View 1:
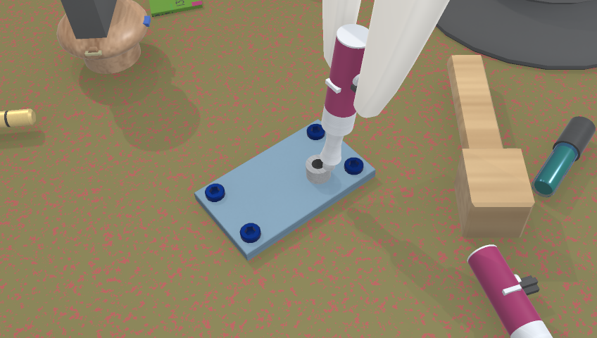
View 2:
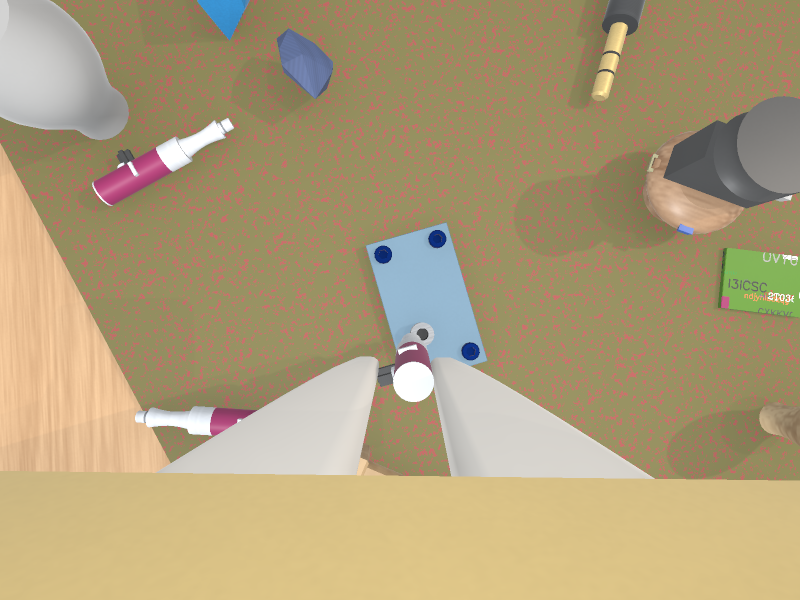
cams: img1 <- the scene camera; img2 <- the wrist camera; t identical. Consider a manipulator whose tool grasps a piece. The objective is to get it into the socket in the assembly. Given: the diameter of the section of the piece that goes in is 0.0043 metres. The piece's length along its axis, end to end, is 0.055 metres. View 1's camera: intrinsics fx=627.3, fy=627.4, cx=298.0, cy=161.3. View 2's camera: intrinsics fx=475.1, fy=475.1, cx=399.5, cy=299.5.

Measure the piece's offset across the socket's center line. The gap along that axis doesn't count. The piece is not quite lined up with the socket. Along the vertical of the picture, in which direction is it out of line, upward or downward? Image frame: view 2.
Downward
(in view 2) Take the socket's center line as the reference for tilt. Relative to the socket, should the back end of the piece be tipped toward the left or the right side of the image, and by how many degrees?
Toward the right side, 2 degrees
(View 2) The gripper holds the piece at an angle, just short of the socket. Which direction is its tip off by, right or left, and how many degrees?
Right, 2 degrees
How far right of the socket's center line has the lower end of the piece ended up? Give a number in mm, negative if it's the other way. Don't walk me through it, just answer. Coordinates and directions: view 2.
-4.3
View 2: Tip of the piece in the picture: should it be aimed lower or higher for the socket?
lower
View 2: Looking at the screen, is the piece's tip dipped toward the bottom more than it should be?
No
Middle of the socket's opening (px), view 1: (318, 163)
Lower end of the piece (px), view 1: (328, 166)
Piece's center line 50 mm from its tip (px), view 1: (352, 50)
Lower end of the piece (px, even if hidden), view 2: (411, 340)
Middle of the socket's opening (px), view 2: (422, 334)
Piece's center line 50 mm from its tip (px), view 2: (413, 376)
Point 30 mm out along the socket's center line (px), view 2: (429, 338)
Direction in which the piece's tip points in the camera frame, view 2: [0.01, -0.10, 0.99]
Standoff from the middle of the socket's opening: 2.4 mm
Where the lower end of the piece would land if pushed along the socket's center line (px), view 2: (410, 340)
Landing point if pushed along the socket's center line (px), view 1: (328, 170)
